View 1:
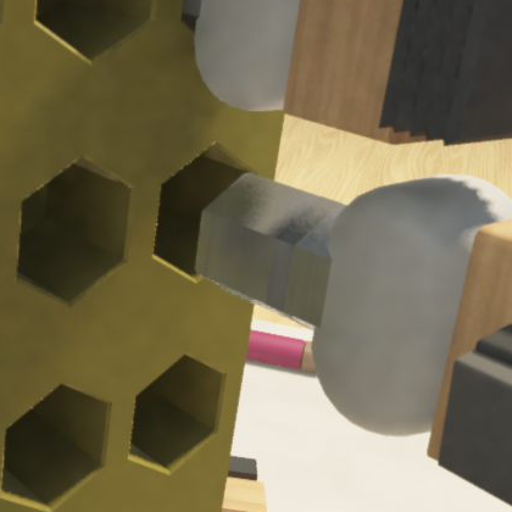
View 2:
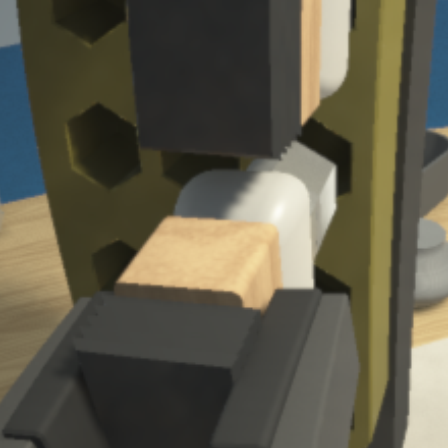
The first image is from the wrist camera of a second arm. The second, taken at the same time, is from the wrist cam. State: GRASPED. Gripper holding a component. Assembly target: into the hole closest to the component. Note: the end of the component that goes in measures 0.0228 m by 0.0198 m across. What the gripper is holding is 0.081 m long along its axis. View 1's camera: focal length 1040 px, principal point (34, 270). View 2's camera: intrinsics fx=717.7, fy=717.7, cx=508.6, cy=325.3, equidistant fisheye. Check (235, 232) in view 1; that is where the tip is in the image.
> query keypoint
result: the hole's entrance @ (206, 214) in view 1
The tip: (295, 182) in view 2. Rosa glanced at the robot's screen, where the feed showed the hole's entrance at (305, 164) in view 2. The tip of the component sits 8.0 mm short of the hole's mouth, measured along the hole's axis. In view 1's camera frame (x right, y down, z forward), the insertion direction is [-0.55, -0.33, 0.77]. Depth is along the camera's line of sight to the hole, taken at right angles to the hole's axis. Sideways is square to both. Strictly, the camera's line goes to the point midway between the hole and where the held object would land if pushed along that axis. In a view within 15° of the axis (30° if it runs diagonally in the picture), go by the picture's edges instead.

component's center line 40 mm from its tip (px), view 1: (432, 310)
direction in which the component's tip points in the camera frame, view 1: [-0.60, -0.32, 0.73]
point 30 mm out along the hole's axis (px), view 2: (264, 223)
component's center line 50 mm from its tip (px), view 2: (228, 306)
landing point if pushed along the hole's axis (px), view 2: (305, 168)
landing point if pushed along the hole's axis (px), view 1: (205, 219)

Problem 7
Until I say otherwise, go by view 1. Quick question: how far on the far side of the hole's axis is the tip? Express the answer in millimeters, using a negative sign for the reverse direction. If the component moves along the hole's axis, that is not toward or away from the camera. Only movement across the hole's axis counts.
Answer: +0.3

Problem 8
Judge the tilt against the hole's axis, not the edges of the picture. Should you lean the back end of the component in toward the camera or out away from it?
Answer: toward

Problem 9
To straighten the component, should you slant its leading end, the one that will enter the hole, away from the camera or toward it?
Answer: away

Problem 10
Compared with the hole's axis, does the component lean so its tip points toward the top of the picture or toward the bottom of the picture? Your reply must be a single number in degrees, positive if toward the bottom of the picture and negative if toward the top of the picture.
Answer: +1

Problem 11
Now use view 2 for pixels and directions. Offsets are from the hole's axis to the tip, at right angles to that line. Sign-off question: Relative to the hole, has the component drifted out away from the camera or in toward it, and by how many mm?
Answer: Out away from the camera, 0.9 mm
